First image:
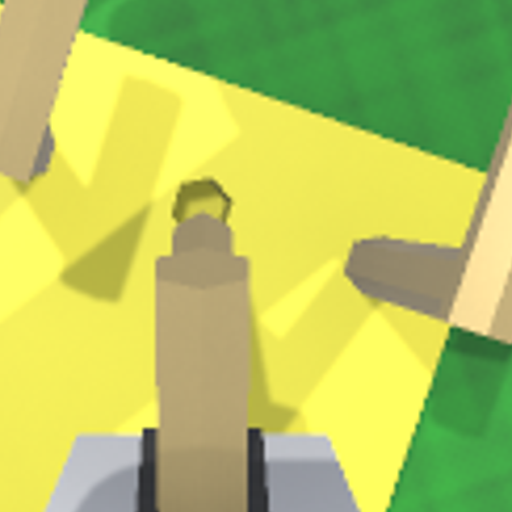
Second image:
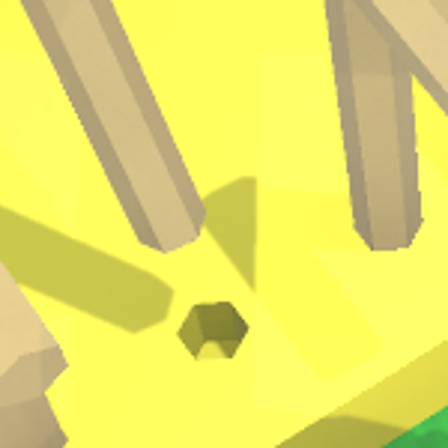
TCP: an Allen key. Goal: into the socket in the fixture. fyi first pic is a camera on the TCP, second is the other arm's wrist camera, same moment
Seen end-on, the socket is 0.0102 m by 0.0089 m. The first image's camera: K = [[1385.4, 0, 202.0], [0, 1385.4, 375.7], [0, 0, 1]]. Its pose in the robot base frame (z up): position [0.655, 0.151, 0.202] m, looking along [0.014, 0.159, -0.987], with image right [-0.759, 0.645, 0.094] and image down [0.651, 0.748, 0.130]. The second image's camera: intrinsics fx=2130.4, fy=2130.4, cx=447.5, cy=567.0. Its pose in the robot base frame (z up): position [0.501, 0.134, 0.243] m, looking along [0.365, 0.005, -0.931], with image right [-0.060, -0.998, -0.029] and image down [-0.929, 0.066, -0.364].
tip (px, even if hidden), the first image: (202, 241)
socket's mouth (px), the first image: (202, 207)
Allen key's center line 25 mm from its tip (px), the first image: (202, 311)
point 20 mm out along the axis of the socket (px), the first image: (214, 209)
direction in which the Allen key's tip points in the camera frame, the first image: [0.00, -0.45, 0.89]
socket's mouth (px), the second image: (213, 330)
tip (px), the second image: (174, 230)
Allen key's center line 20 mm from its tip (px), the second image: (120, 115)
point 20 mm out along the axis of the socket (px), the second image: (192, 259)
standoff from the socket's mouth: 20.2 mm
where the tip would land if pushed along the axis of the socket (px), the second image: (195, 304)
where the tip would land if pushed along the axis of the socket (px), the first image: (190, 237)
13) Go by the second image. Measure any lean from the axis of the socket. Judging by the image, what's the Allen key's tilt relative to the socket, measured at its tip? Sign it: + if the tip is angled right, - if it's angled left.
7°
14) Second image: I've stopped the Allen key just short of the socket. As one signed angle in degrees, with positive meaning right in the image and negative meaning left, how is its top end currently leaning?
-7°
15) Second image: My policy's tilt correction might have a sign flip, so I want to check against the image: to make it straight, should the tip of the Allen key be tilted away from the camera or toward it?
The tip should be tilted away from the camera.
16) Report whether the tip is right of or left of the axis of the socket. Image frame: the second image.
left
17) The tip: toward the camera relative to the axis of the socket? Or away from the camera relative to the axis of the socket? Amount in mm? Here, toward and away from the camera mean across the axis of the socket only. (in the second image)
away, 4.8 mm
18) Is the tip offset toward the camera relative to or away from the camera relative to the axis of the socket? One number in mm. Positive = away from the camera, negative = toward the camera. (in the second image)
4.8
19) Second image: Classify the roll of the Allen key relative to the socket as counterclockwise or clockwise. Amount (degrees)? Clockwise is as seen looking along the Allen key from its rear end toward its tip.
counterclockwise, 19 degrees
